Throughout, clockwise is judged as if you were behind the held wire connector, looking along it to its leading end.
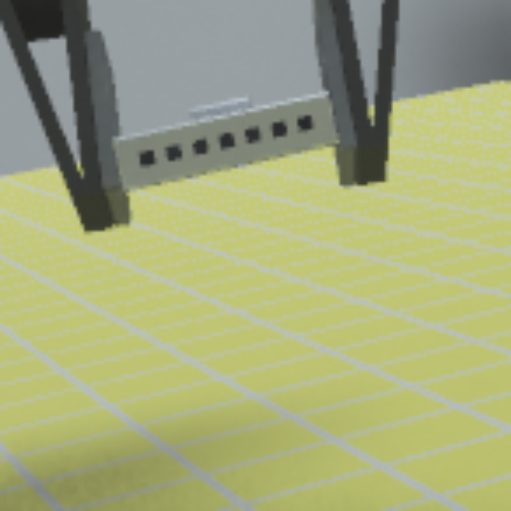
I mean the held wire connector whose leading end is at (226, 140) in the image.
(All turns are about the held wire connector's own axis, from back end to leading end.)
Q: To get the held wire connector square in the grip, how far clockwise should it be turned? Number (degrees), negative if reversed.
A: -3
